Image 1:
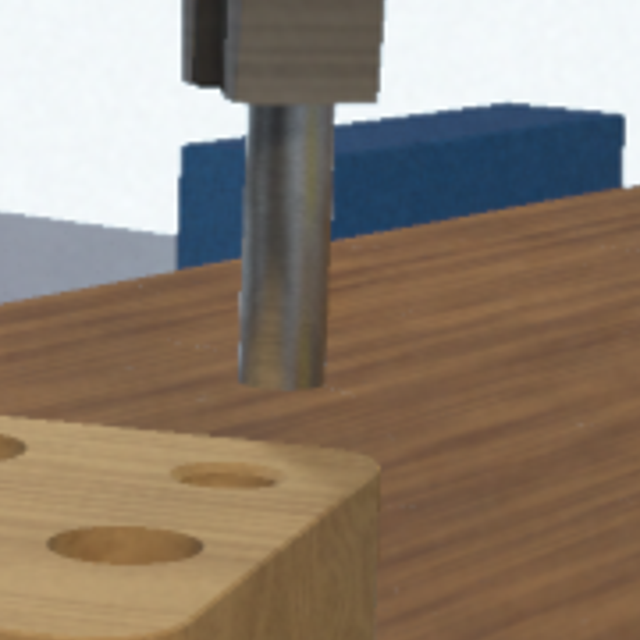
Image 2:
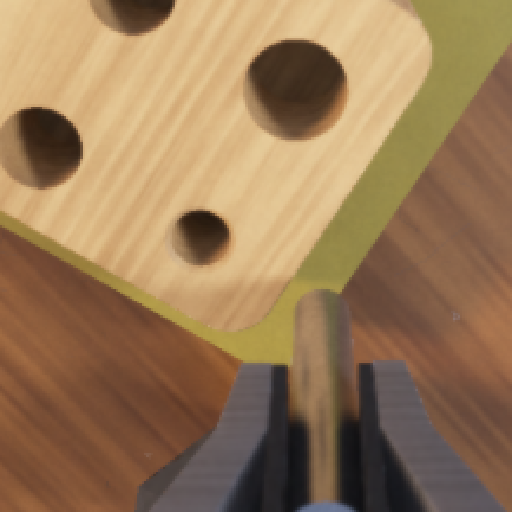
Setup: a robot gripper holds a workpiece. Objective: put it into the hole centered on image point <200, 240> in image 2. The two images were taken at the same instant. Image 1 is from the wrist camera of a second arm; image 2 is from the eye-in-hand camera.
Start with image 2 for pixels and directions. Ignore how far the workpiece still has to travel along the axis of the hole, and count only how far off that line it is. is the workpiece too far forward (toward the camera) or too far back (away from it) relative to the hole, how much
too far back, 9 mm
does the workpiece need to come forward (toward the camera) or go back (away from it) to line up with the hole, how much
forward, 9 mm
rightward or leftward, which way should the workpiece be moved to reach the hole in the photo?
leftward
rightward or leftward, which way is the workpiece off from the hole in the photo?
rightward
